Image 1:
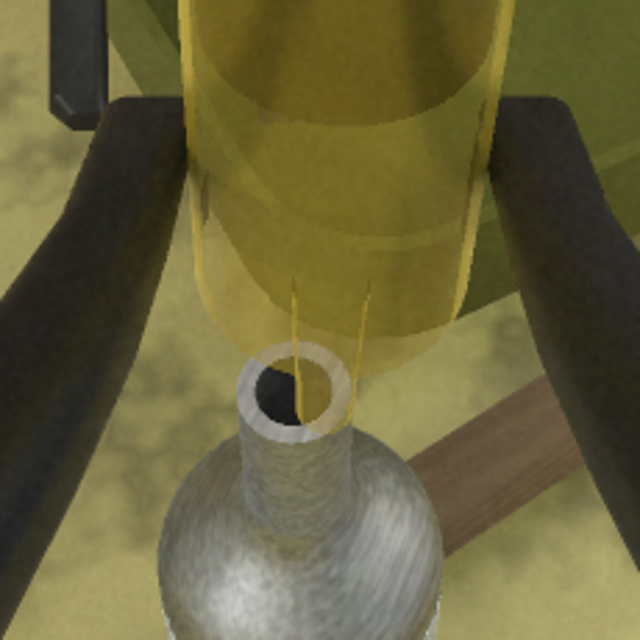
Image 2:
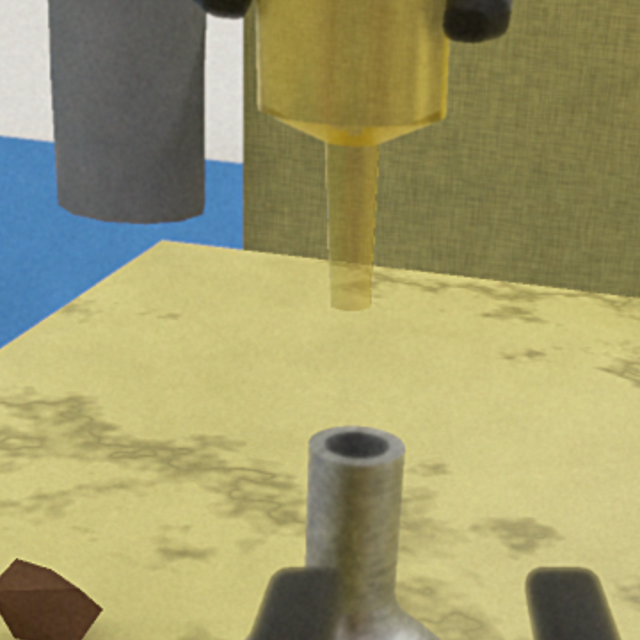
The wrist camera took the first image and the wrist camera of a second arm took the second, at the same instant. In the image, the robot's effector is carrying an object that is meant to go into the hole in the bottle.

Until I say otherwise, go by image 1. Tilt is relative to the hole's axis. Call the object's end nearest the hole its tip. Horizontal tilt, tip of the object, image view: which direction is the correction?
Right
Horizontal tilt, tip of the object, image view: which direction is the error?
Left
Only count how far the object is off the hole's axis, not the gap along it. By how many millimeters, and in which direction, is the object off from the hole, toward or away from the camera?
9 mm toward the camera
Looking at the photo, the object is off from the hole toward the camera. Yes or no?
Yes
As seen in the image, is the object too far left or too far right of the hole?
Too far right
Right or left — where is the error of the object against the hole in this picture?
Right
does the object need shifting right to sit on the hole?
no
